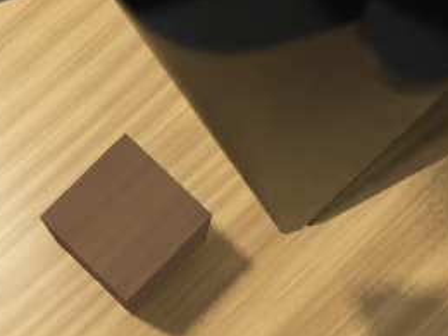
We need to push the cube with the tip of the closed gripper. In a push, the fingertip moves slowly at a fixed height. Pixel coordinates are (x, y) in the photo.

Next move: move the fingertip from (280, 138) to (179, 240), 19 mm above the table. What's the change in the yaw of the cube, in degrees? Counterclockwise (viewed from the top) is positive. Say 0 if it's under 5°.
-33
